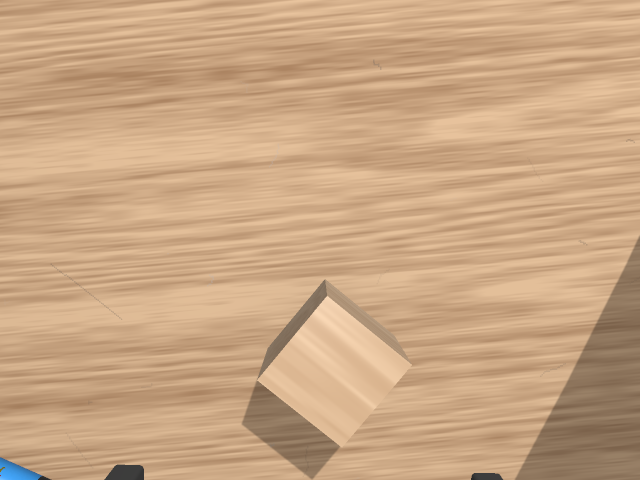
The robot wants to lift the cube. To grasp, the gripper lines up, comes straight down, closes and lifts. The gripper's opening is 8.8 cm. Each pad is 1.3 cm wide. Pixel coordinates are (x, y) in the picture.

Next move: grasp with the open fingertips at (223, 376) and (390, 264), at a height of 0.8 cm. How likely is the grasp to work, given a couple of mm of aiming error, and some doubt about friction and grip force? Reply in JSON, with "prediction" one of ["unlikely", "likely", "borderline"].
{"prediction": "likely"}
